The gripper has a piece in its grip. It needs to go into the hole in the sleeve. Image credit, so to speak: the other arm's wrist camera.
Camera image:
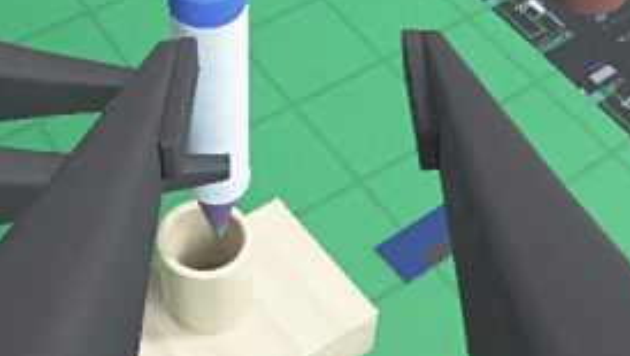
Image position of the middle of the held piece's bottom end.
[218, 234]
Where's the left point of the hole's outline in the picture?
[165, 239]
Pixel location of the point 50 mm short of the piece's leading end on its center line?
[212, 106]
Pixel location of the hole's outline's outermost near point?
[206, 269]
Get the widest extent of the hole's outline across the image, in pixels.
78 px
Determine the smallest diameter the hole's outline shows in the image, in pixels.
63 px
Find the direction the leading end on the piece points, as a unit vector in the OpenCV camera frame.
[-0.02, 0.77, 0.64]
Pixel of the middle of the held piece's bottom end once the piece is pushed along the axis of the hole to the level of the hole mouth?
[218, 237]
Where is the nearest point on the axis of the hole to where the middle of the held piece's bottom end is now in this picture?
[204, 234]
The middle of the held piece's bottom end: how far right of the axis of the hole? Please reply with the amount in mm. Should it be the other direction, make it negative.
+3.6
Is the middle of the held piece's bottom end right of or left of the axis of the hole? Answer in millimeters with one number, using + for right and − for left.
+3.6
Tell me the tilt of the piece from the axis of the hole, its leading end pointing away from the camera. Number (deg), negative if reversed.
0
